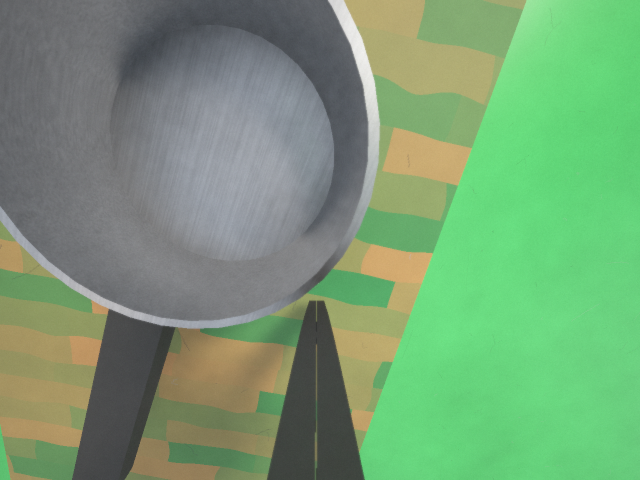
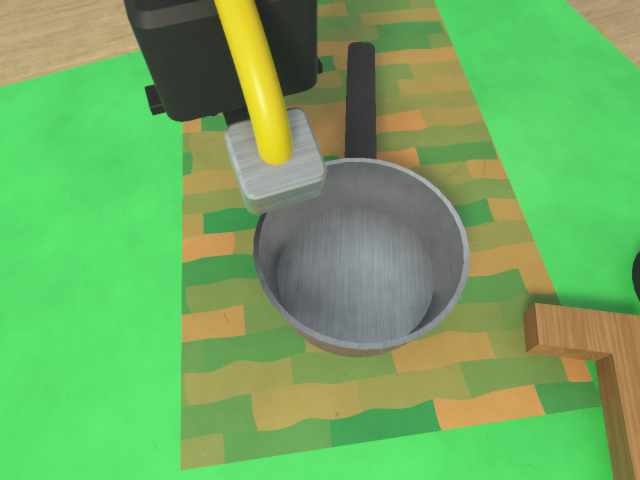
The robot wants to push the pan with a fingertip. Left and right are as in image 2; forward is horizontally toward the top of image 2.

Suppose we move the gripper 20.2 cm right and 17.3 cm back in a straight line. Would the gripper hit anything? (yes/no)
yes
